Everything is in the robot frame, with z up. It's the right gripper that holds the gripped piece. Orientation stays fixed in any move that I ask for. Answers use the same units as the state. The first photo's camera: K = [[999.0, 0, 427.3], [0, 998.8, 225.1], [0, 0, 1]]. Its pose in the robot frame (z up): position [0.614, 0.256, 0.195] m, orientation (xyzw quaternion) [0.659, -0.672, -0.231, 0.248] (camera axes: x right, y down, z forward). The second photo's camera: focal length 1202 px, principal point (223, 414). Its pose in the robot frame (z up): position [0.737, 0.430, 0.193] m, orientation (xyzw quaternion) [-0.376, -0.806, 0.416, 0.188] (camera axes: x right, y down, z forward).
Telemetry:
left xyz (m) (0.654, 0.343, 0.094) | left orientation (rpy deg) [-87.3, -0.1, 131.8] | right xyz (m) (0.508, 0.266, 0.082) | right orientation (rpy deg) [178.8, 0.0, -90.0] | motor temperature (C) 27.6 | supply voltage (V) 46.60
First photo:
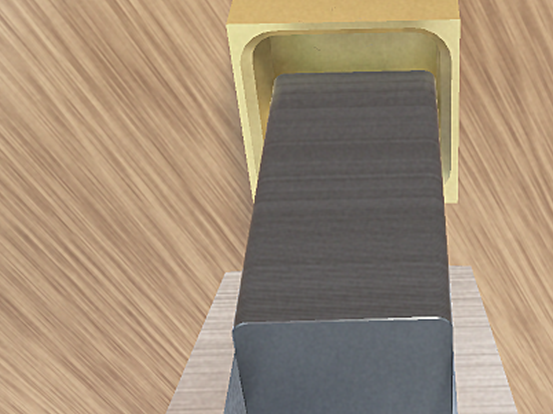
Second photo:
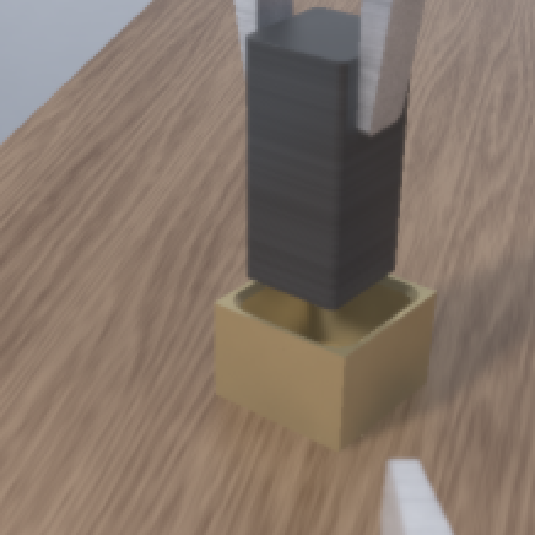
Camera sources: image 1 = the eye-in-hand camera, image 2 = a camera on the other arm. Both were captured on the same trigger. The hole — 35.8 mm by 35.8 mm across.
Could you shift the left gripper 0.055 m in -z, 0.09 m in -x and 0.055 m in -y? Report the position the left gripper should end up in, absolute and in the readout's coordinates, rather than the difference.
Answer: (0.564, 0.288, 0.039)
